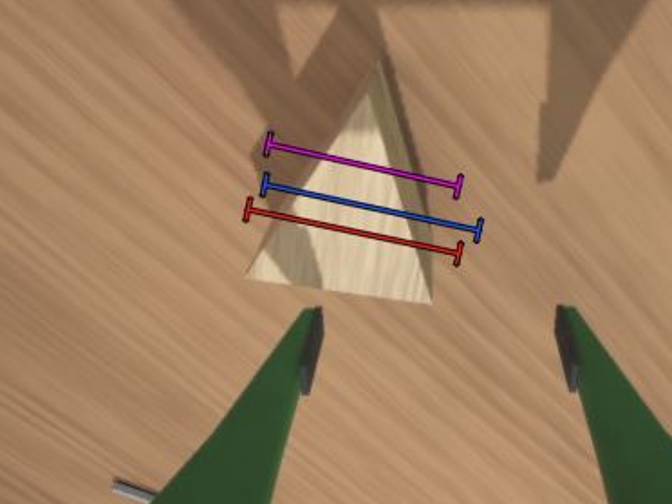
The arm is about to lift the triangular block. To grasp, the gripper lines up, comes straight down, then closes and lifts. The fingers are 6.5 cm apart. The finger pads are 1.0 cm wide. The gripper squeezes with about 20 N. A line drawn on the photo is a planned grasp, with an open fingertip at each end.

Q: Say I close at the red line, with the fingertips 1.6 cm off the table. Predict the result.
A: It's held firmly, and lifts cleanly.
